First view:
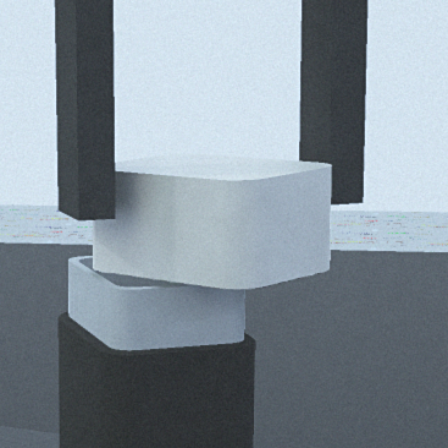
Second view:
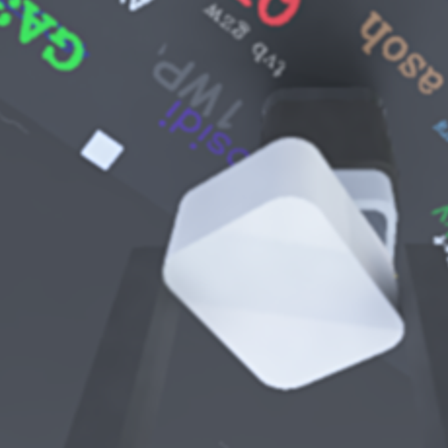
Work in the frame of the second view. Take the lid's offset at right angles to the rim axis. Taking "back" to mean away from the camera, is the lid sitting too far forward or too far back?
too far forward

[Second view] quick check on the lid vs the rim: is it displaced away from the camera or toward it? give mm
toward the camera, 13.9 mm

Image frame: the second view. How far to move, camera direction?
13.9 mm away from the camera.

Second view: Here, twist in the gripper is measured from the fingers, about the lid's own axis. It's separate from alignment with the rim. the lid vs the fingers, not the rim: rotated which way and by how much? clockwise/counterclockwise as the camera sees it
counterclockwise, 31.6°

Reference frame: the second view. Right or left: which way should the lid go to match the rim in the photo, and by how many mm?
Right, 11.4 mm

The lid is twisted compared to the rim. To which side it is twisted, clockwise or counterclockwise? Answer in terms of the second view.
Counterclockwise

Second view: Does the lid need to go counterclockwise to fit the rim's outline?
No

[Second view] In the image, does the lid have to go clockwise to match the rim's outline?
Yes.
